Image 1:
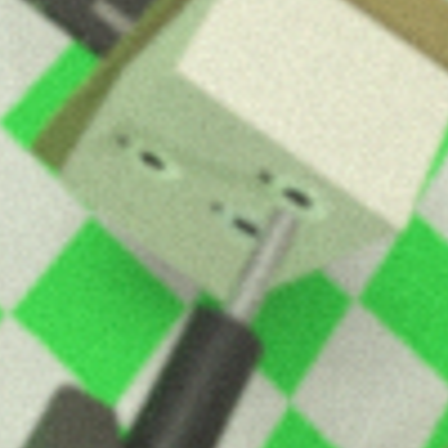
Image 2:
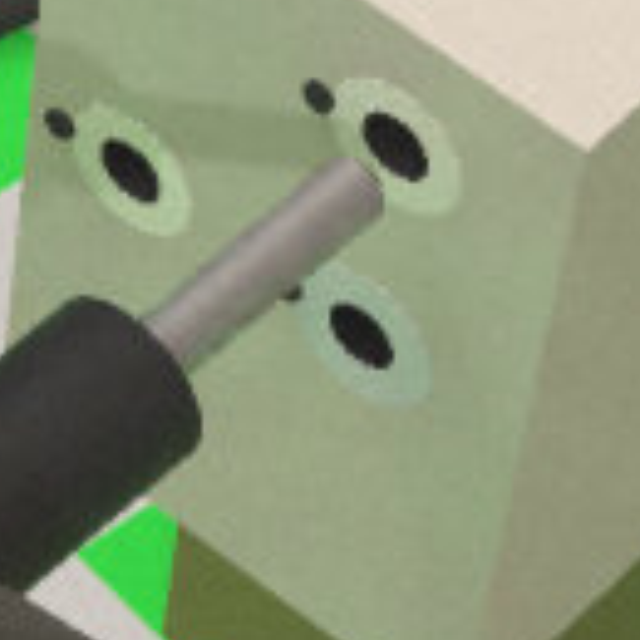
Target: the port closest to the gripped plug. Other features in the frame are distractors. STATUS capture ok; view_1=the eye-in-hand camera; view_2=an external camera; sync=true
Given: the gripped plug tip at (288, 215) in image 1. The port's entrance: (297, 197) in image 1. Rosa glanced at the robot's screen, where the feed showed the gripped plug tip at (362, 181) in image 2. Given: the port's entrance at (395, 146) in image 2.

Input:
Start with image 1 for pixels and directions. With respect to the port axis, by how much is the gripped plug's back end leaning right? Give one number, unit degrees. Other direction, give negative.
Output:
-1
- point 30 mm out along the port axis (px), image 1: (199, 399)
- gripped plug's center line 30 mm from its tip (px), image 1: (183, 416)
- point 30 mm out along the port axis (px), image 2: (11, 484)
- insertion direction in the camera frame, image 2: [0.71, -0.60, 0.35]
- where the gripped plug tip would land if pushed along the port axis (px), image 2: (394, 152)
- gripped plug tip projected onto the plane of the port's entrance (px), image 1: (296, 198)
